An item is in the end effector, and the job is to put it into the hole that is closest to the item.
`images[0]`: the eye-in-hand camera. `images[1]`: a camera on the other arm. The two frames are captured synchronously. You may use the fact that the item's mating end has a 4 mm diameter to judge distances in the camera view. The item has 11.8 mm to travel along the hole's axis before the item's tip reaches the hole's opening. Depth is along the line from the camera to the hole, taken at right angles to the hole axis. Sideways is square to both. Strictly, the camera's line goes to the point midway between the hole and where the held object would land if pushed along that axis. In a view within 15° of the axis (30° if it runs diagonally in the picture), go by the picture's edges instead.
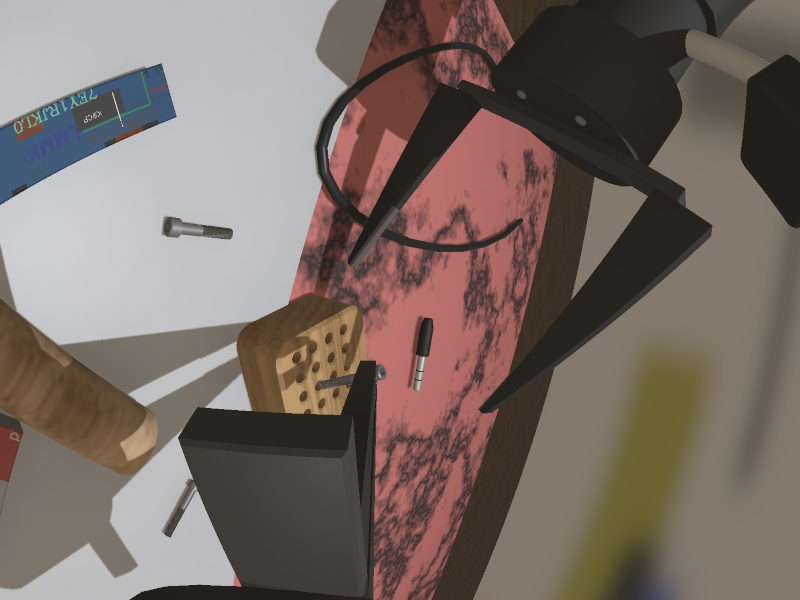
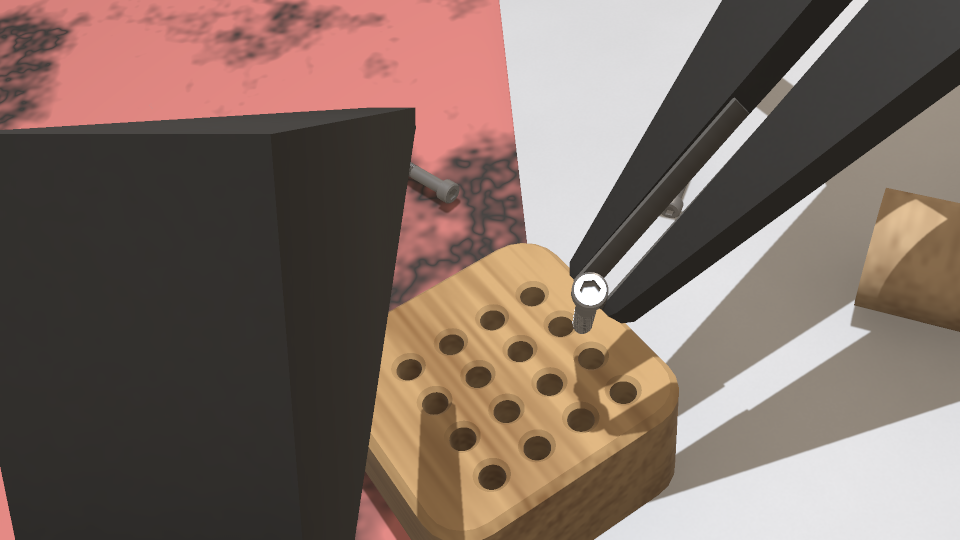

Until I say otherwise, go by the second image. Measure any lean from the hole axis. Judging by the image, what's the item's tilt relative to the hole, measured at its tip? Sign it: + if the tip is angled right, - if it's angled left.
-3°
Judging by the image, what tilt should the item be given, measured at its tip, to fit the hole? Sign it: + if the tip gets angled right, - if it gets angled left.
3°
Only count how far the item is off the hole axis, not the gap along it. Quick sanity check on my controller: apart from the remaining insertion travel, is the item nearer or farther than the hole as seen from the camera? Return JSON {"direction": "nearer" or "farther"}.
{"direction": "nearer"}
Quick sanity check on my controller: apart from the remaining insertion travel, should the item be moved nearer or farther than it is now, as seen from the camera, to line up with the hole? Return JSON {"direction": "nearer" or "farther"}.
{"direction": "farther"}
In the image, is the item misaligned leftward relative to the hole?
Yes
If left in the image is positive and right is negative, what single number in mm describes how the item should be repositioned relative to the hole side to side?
-1.4 mm
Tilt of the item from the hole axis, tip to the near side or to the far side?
far side
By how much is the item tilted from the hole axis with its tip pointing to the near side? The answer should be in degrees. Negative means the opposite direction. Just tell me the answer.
-27
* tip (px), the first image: x=322, y=385
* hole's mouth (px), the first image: x=301, y=378
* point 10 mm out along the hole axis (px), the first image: x=317, y=385
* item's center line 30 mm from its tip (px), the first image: x=377, y=372
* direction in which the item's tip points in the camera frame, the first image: [-0.84, 0.27, 0.47]
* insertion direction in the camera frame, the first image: [-0.83, -0.20, 0.53]
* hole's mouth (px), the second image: x=591, y=355
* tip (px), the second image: x=582, y=324
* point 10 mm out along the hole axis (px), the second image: x=589, y=326
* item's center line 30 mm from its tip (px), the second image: x=589, y=292
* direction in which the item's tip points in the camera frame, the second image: [0.06, 0.23, 0.97]
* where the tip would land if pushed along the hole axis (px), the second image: x=584, y=359
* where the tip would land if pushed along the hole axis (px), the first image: x=304, y=376
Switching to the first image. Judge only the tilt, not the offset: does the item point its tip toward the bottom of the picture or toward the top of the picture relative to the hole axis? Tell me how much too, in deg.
down, 26°
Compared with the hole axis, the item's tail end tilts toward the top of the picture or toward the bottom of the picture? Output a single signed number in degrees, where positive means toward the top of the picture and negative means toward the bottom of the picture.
26
